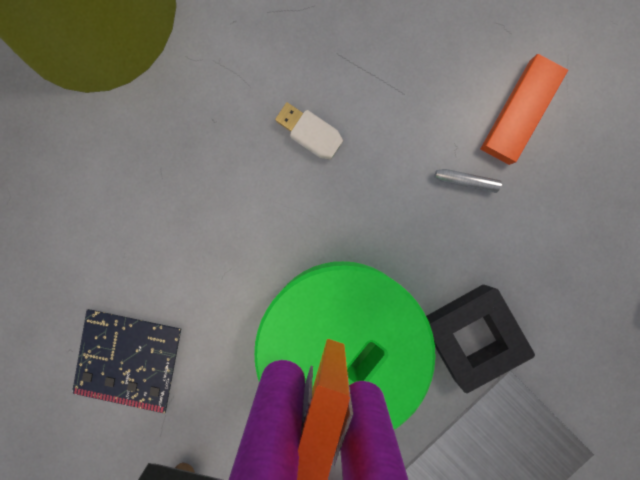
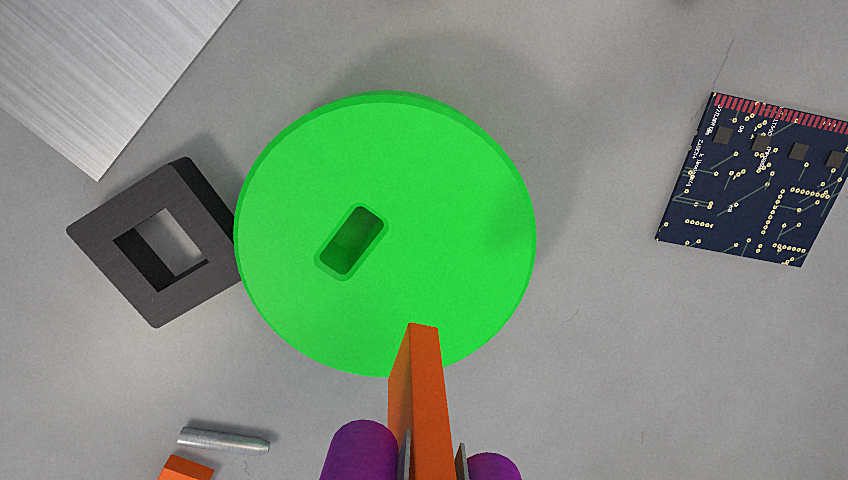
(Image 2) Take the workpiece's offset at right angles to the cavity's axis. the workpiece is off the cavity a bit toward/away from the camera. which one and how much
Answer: away, 12 mm
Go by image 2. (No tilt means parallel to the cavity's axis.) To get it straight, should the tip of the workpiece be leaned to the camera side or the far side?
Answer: Lean it 9° to the far side.
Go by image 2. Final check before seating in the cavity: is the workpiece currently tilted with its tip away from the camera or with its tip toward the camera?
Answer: It is tilted with its tip 9° toward the camera.
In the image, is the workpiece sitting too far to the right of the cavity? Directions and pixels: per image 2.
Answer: Yes
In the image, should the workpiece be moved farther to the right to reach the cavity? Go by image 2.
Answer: No
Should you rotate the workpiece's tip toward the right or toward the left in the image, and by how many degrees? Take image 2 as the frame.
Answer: Toward the right, 3°
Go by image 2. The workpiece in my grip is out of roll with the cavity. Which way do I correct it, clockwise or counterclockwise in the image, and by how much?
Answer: Clockwise, by 22°.
